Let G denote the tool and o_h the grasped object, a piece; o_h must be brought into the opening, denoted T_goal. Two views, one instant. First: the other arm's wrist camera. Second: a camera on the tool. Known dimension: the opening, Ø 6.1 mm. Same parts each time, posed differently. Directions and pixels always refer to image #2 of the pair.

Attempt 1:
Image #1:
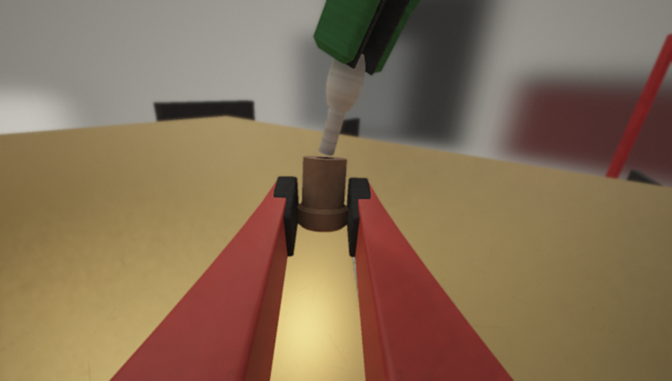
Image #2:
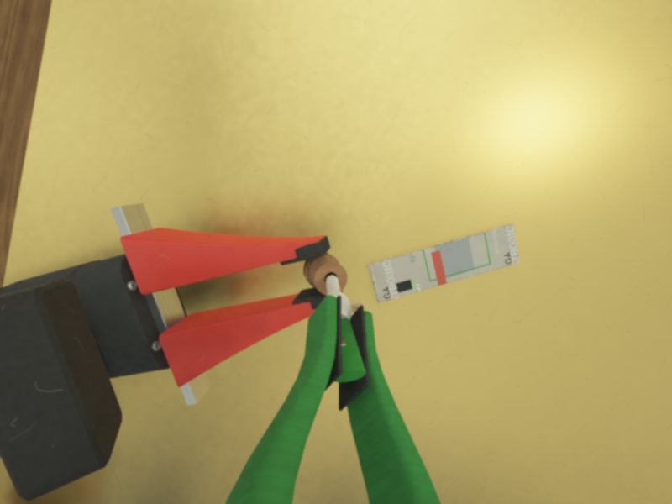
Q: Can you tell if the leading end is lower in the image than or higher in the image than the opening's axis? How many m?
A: 0.0003 m lower

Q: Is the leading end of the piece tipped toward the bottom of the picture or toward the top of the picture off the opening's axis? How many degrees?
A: 15 deg up
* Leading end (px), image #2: (331, 280)
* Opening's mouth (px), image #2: (331, 279)
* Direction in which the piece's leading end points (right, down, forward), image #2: [-0.10, -0.40, 0.91]

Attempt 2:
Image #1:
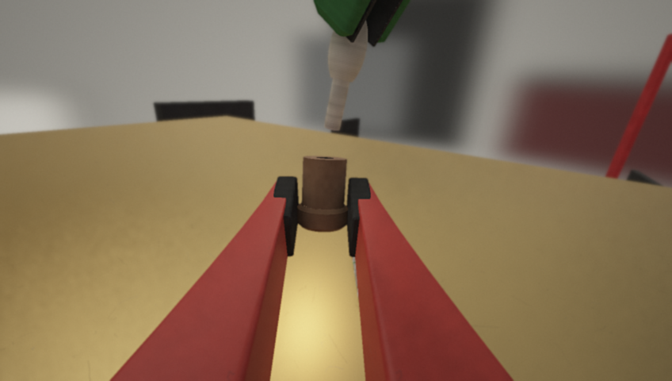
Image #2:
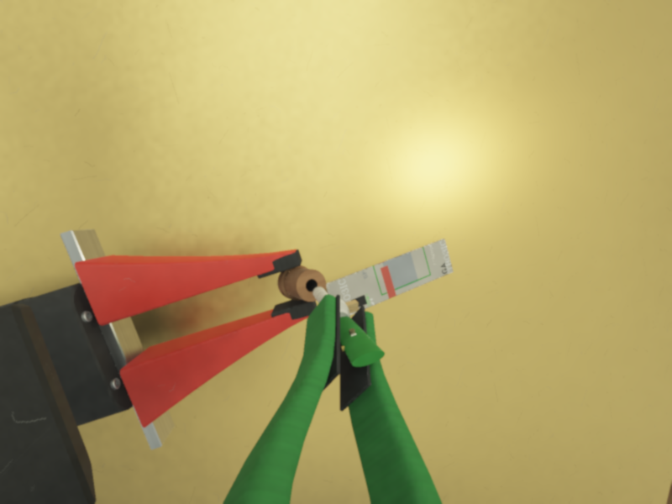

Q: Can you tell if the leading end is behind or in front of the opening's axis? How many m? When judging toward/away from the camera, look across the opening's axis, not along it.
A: 0.0004 m in front

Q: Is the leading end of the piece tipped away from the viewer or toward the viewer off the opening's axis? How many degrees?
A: 7 deg away
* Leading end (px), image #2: (318, 292)
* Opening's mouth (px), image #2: (311, 285)
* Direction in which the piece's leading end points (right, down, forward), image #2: [-0.30, -0.22, 0.93]

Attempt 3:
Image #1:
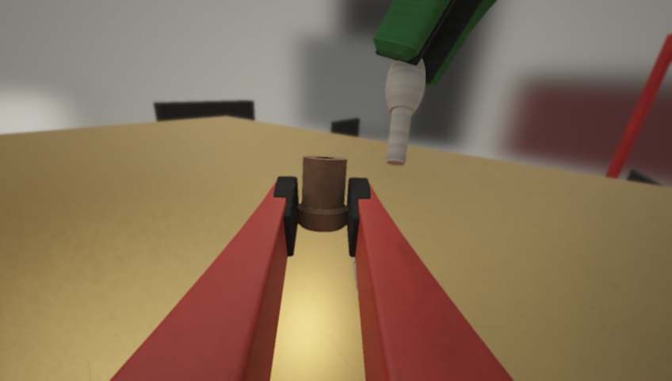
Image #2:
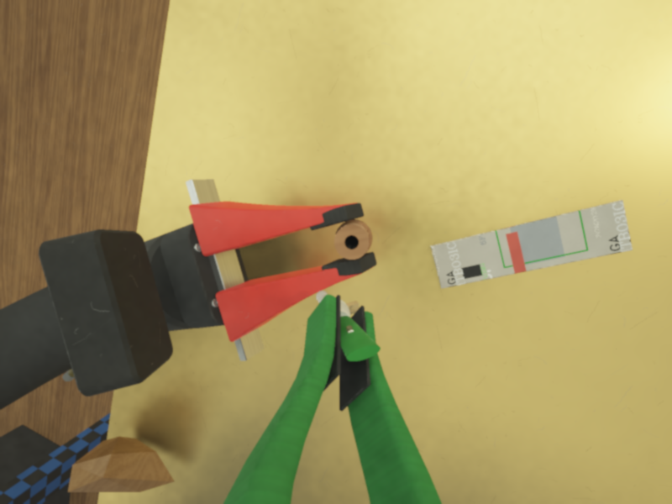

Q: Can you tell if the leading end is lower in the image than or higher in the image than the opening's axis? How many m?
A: 0.0239 m lower

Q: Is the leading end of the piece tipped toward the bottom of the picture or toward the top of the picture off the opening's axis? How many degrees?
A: 1 deg up
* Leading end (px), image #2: (322, 296)
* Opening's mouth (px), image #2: (351, 242)
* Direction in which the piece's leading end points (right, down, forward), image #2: [-0.25, -0.16, 0.96]

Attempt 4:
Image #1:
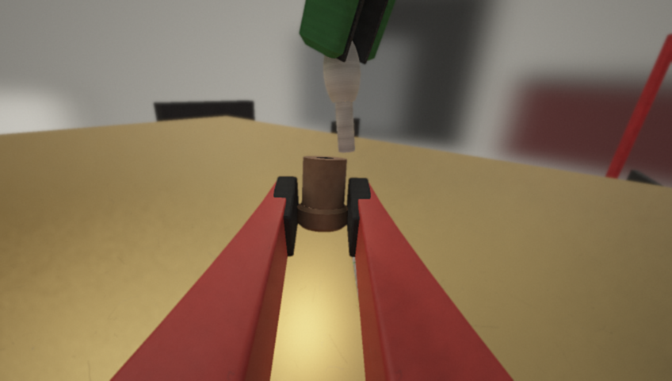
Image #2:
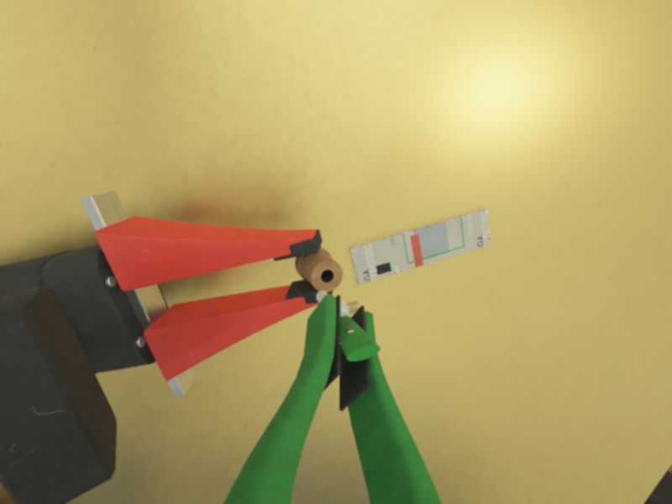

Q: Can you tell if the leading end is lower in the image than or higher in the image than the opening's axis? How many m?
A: 0.0079 m lower

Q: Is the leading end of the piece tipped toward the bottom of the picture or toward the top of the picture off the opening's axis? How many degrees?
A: 6 deg down
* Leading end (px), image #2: (322, 296)
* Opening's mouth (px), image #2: (327, 276)
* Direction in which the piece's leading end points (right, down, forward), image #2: [-0.25, -0.16, 0.96]

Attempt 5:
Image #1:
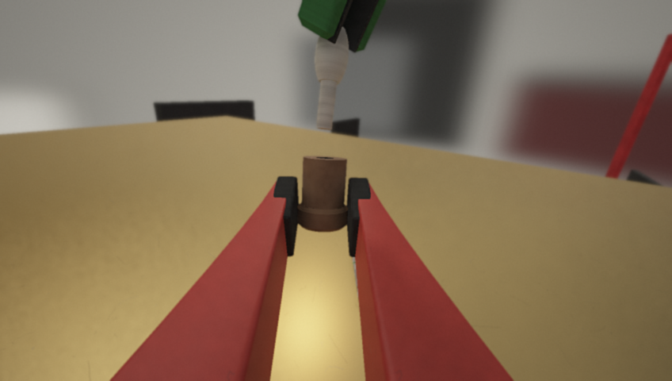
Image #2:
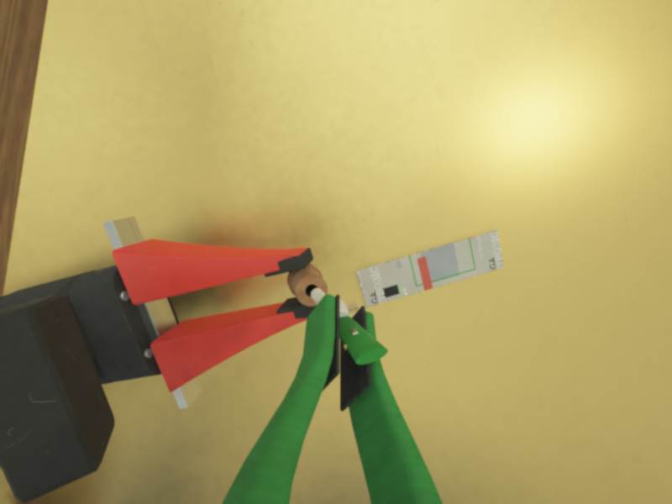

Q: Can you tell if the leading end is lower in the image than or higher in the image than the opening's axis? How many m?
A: 0.0010 m higher

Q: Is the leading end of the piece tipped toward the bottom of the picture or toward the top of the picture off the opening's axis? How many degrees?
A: 2 deg up
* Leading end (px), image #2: (316, 293)
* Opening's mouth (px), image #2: (311, 290)
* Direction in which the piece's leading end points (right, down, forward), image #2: [-0.33, -0.20, 0.92]
